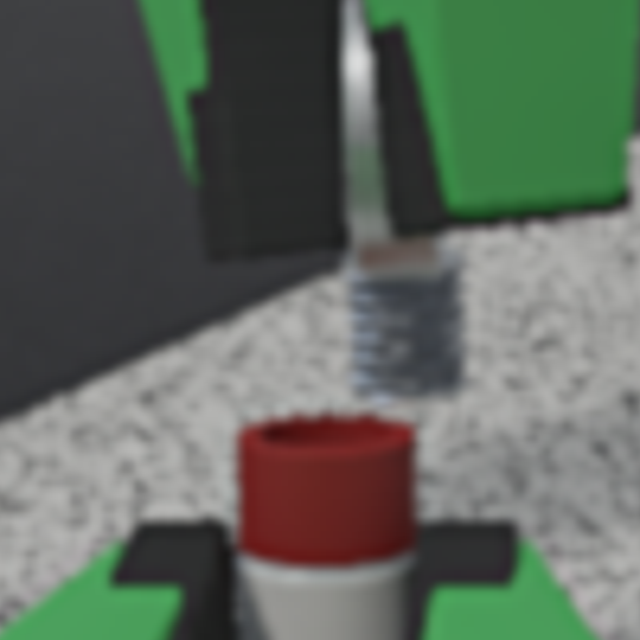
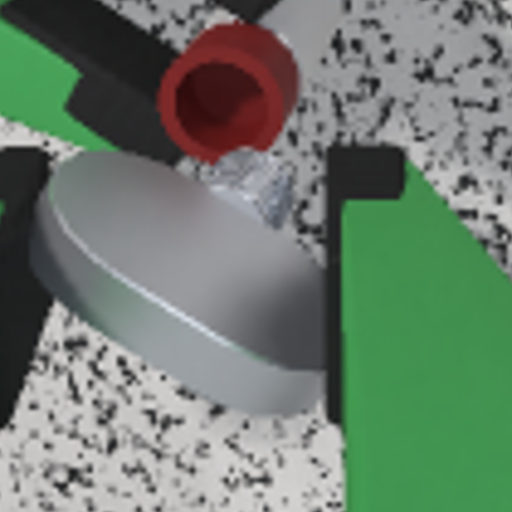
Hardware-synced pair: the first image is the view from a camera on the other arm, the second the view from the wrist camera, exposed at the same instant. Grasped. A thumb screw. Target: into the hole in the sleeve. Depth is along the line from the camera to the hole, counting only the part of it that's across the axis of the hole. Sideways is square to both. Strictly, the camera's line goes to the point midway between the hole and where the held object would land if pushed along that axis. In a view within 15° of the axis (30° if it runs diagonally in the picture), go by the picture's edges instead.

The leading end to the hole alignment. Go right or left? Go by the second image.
Left

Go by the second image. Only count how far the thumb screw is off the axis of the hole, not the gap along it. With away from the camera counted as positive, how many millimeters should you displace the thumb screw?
-5.8 mm

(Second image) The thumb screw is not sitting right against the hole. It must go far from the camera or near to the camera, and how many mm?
Near to the camera, by 5.8 mm.
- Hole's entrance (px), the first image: (326, 432)
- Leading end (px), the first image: (408, 392)
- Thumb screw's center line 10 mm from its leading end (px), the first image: (405, 267)
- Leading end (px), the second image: (251, 189)
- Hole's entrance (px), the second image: (220, 107)
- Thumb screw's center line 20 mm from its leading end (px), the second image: (198, 268)
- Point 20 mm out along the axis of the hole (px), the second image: (170, 182)
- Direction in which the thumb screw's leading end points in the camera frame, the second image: [0.20, -0.26, 0.94]
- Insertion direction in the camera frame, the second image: [0.18, -0.29, 0.94]
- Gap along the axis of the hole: 1.5 mm
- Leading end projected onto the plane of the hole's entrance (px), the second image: (254, 184)
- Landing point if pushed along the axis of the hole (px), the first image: (408, 410)

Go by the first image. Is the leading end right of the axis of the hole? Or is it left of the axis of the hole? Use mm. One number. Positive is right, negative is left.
6.4

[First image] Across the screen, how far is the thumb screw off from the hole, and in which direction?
6.4 mm to the right
